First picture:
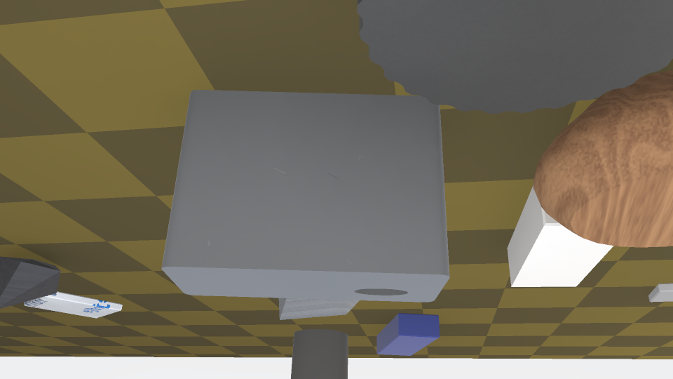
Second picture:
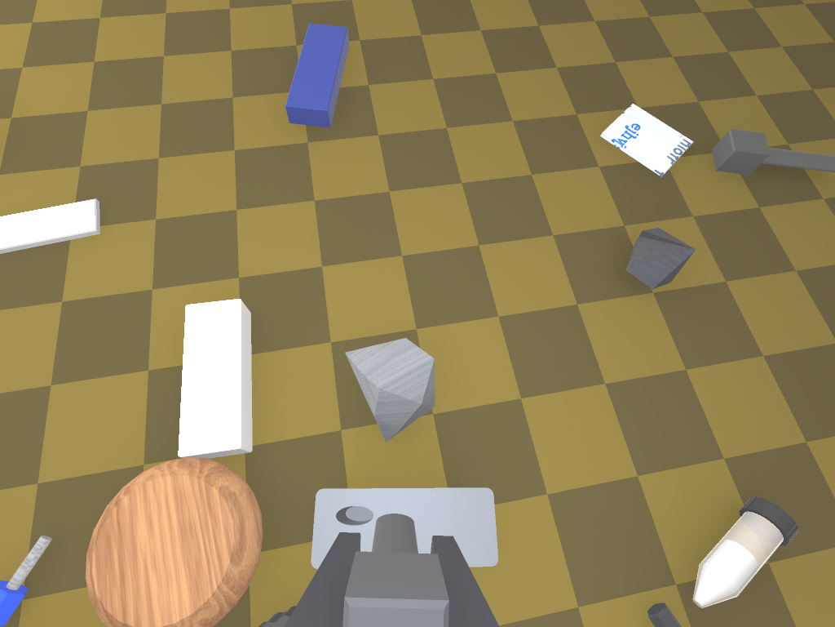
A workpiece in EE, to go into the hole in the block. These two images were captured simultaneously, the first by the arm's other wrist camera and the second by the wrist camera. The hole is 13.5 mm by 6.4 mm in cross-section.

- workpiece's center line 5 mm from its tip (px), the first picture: [320, 354]
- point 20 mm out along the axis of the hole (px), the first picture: [381, 375]
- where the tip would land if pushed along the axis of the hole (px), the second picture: [395, 521]
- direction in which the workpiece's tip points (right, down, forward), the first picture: [0.02, -0.78, 0.62]

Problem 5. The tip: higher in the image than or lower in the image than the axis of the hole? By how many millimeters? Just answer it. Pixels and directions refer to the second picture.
2 mm lower
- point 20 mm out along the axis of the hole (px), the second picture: [349, 517]

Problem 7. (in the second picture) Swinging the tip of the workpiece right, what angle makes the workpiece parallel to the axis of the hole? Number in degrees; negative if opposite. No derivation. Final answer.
0
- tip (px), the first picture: [321, 334]
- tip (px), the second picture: [395, 522]
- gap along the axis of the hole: 11 mm
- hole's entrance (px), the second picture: [354, 515]
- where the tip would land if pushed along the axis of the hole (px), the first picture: [322, 288]
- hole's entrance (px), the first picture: [381, 292]
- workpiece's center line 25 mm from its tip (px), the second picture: [395, 549]
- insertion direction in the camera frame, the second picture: [-0.04, 0.39, 0.92]

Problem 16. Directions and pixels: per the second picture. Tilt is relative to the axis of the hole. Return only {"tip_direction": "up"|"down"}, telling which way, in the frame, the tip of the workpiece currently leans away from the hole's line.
{"tip_direction": "up"}

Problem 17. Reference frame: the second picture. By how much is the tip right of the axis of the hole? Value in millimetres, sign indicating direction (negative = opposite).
15

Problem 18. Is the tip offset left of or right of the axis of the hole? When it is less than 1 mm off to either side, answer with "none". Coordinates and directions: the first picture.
left

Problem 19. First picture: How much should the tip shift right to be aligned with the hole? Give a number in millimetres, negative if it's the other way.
14
